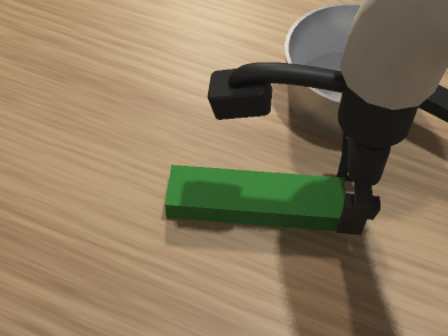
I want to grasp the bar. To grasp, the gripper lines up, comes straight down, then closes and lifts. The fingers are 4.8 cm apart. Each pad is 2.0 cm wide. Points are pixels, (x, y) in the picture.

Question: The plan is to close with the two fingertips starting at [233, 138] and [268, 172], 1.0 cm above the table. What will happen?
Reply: A finger hits the bar on the way in.
